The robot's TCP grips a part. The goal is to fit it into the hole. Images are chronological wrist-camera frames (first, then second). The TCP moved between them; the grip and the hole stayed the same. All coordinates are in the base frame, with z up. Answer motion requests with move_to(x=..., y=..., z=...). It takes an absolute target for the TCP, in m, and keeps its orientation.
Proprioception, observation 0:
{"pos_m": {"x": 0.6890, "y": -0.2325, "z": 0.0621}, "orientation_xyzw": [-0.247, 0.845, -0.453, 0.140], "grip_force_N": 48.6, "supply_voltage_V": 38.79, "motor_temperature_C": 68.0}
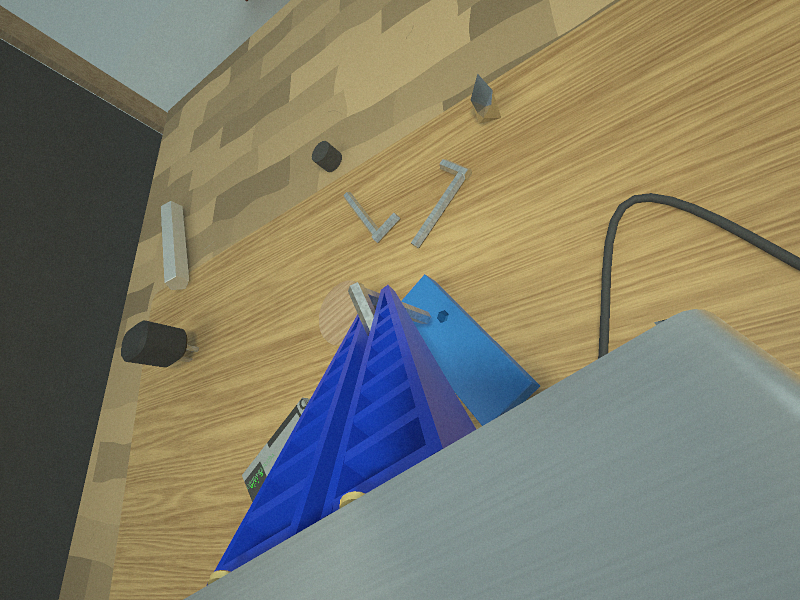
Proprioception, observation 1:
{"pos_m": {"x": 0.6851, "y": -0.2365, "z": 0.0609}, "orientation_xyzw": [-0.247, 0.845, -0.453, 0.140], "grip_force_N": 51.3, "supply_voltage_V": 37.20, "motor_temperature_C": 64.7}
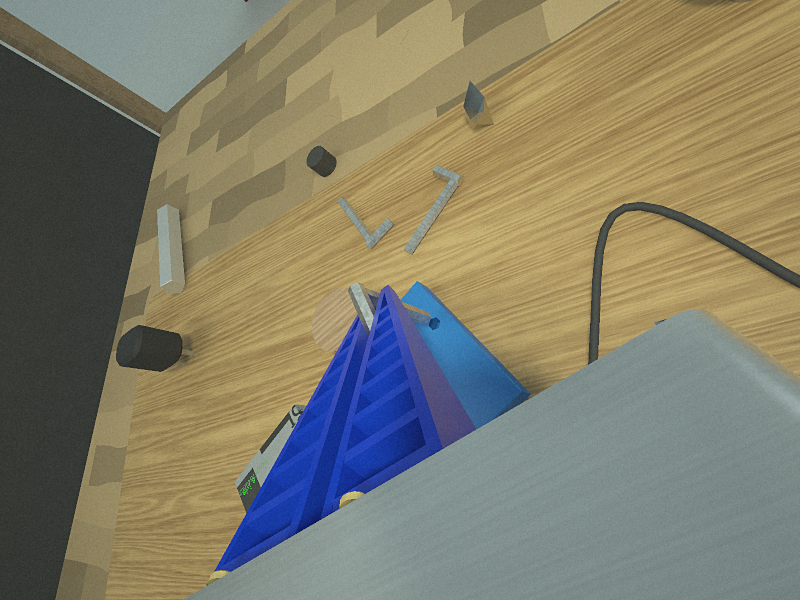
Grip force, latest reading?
51.3 N
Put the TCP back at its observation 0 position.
move_to(x=0.6890, y=-0.2325, z=0.0621)
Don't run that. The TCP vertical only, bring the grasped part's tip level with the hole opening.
move_to(x=0.6851, y=-0.2365, z=0.0503)
